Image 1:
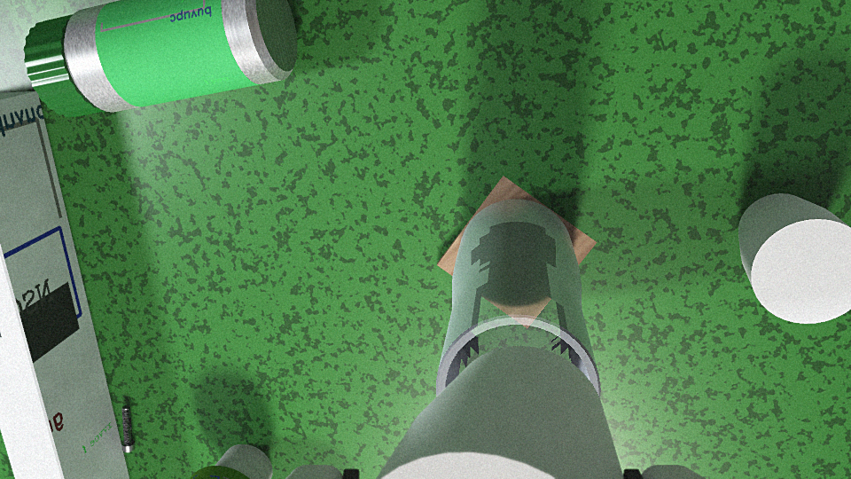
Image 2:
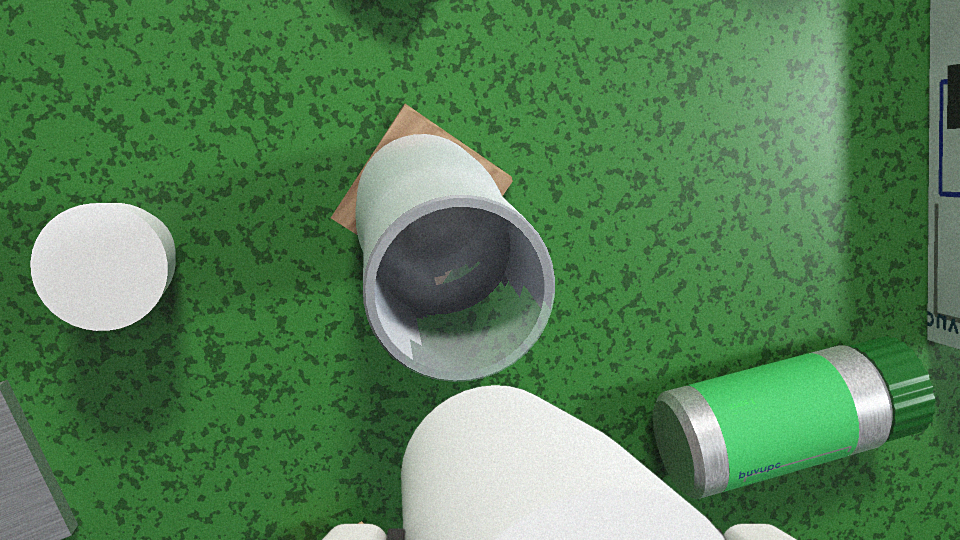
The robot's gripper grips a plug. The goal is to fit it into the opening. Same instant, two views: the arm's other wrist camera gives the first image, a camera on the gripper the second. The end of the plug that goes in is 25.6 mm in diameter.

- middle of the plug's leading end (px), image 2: (487, 468)
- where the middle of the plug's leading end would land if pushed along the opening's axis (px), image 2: (457, 369)
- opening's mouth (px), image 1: (517, 392)
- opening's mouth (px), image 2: (460, 291)
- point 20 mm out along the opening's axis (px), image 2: (477, 330)
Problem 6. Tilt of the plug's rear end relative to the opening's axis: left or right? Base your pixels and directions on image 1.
left
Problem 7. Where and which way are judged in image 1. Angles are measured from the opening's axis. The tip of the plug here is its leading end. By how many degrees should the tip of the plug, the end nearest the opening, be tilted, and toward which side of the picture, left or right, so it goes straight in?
8° to the left
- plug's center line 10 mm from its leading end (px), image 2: (512, 509)
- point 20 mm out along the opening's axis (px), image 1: (517, 450)
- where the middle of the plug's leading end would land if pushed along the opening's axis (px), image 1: (522, 326)
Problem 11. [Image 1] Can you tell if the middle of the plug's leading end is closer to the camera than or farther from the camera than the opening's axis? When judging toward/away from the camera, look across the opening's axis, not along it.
closer
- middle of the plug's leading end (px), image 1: (525, 418)
